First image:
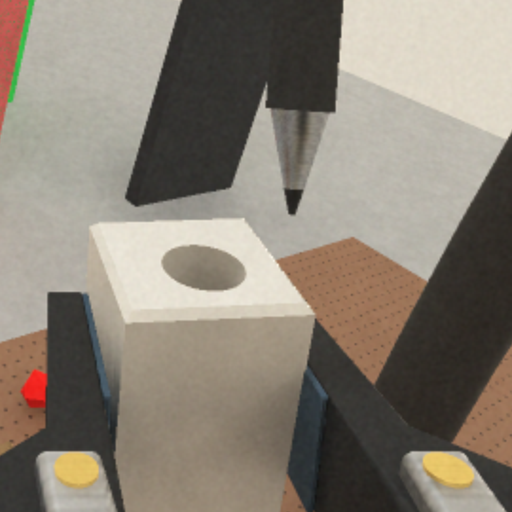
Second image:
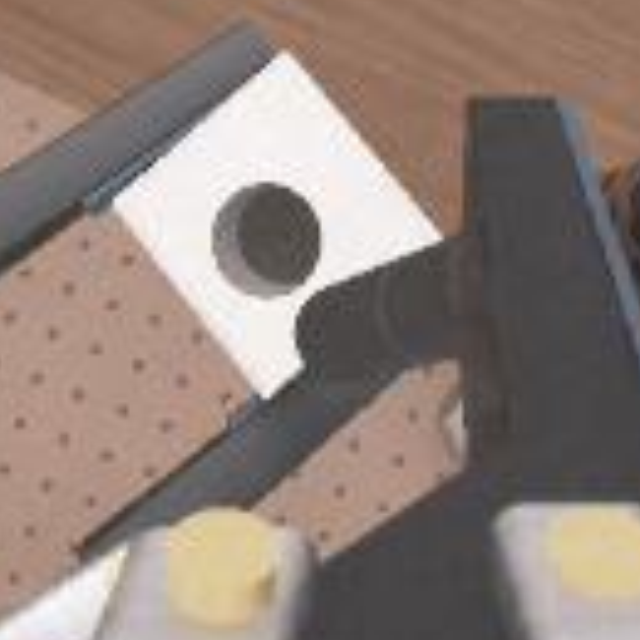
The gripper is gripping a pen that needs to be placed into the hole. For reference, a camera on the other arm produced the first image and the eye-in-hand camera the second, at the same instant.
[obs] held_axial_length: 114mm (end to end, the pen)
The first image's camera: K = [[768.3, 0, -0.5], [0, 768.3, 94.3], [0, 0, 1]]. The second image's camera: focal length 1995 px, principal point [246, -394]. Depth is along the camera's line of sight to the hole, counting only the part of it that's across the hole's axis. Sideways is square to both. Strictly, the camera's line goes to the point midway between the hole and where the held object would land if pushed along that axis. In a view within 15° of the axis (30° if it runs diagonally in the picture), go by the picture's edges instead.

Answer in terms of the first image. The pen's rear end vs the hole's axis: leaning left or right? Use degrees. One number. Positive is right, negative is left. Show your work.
Leading end at [291, 214]
20 mm back along its center line: [303, 59]
If it were straight, that would be at [315, 67]
The difference has a component of 10.3 px left
At about 8.66 px/mm, that's 10.3 / 8.66 = 1.2 mm
Its rear end leans asin(1.2 / 20) = 3° that way, so its leading end points right
=> -3

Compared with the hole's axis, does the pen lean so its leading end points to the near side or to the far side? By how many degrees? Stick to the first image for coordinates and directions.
20 degrees to the near side
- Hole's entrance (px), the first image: [203, 266]
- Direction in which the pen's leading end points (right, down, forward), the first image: [-0.07, 1.00, 0.01]
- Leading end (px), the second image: [298, 347]
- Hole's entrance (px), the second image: [266, 240]
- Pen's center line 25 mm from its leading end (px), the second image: [379, 321]
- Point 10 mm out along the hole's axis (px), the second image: [260, 242]
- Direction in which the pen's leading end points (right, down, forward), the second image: [-0.25, 0.41, 0.88]
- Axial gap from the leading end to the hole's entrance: 9.6 mm
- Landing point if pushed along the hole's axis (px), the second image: [302, 340]
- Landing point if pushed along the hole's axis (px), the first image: [281, 278]

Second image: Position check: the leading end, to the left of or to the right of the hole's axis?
Right

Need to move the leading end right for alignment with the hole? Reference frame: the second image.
No
